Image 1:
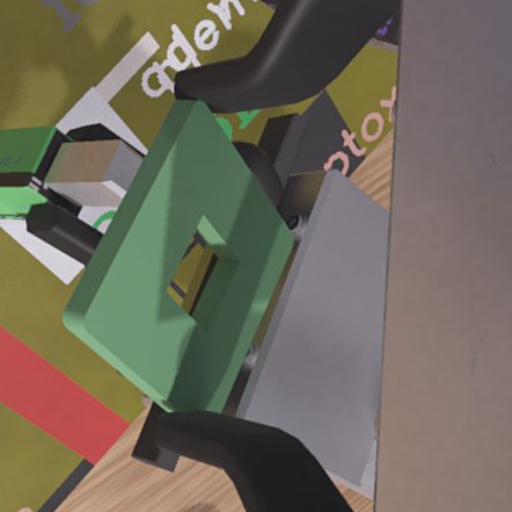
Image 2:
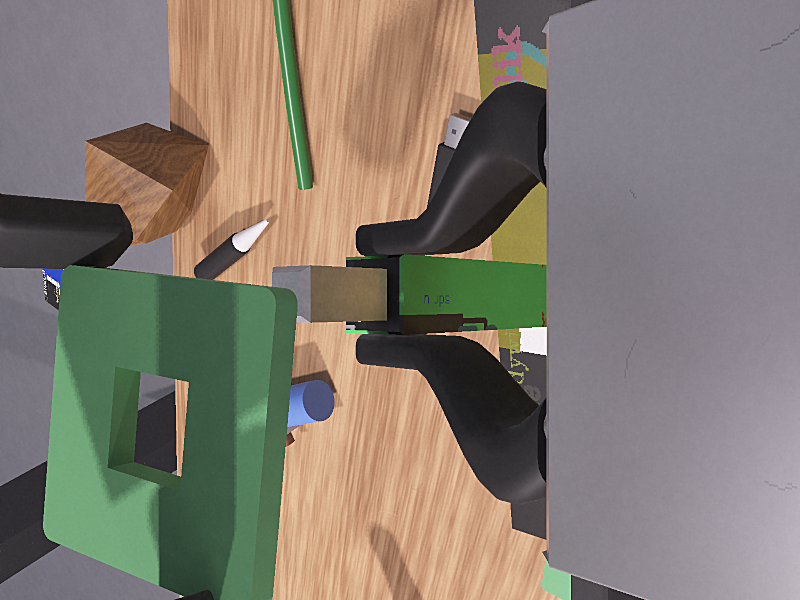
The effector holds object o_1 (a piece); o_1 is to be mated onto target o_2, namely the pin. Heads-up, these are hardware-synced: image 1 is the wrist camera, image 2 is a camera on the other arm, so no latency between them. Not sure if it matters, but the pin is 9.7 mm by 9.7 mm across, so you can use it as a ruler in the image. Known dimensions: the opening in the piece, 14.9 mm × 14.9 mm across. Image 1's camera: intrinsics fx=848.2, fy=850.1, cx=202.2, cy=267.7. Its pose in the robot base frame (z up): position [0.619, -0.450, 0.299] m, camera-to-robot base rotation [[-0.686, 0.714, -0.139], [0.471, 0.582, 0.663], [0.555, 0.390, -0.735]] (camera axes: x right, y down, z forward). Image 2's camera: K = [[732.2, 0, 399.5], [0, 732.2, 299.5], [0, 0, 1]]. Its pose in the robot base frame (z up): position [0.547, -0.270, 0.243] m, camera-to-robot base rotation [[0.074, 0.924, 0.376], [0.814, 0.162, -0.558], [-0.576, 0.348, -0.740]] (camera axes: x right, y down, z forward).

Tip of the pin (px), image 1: (131,173)
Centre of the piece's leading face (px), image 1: (183,271)
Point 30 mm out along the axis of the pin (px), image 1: (243,172)
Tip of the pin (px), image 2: (286,294)
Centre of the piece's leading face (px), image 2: (172,422)
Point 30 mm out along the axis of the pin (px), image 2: (123,292)
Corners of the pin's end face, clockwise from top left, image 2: (272,272), (301,271), (301,316), (272,315)
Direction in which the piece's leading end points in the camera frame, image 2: [0.50, 0.01, 0.86]
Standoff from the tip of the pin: 2.34 cm
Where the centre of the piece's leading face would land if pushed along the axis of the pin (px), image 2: (293,404)
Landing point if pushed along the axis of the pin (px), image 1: (99,263)
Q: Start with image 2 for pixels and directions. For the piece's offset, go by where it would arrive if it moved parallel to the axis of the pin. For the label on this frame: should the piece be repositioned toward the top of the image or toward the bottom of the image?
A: Top
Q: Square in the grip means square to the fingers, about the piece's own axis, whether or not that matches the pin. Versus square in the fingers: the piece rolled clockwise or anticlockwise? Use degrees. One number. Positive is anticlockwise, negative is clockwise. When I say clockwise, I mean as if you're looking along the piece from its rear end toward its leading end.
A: -30
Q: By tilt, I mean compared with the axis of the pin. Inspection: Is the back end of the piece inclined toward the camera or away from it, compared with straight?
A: The back end is inclined 10° toward the camera.
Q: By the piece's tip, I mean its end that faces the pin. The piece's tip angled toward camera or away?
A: away
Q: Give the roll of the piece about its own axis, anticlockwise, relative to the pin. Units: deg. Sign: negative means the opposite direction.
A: -5
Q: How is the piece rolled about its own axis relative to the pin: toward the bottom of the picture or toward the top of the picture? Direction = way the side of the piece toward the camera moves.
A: Down
